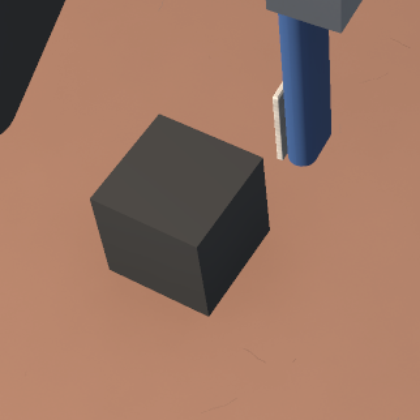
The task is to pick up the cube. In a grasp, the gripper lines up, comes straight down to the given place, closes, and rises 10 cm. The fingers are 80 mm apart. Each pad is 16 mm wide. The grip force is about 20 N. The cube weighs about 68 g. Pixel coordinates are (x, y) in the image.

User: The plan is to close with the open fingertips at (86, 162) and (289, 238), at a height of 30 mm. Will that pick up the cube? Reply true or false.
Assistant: true
